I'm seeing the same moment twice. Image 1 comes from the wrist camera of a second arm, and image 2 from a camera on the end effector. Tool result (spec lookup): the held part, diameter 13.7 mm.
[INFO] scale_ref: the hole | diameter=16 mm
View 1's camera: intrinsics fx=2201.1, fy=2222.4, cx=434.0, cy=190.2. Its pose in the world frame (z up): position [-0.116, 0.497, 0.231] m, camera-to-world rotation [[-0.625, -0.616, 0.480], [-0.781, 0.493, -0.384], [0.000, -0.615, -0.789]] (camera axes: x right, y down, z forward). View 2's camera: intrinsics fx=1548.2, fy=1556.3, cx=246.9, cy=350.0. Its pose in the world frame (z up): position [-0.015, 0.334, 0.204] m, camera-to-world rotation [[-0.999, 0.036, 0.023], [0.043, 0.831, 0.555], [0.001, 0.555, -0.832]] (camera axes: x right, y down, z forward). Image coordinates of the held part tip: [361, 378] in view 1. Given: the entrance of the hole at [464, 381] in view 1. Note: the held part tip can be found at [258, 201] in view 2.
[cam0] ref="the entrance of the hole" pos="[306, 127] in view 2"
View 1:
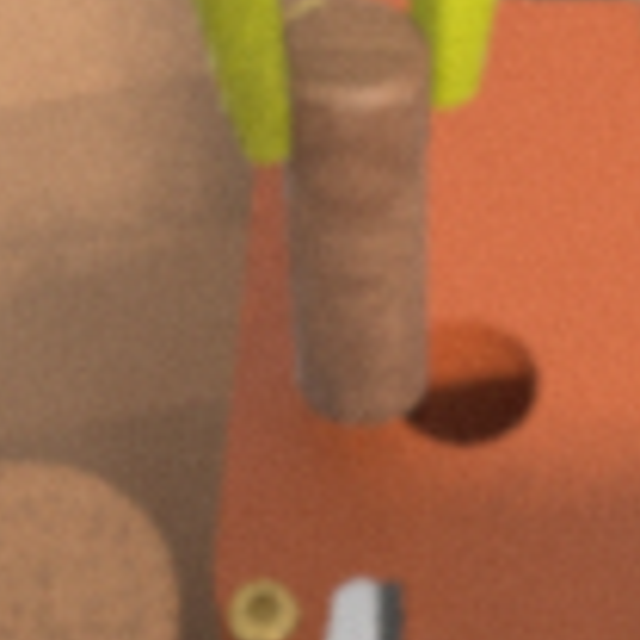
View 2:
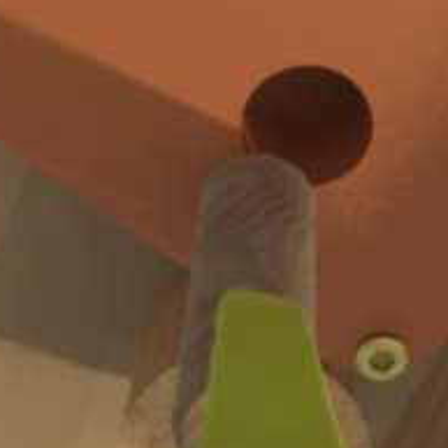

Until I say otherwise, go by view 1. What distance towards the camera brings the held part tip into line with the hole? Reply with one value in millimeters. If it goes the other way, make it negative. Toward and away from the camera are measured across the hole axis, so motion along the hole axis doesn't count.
-0.5

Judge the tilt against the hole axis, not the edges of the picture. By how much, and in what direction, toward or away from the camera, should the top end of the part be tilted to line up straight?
2.9° toward the camera
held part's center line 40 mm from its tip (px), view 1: [354, 117]
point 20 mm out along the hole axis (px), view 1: [466, 269]
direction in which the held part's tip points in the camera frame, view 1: [-0.01, 0.65, 0.76]
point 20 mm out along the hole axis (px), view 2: [312, 208]
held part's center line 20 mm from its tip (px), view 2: [252, 281]
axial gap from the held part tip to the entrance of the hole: 1.5 mm
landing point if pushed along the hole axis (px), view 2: [257, 195]
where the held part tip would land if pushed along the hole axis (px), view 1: [362, 387]

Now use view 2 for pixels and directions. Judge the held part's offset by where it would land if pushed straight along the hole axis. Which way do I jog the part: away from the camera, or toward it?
toward

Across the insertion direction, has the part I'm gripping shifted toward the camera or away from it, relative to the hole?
It has shifted away from the camera.
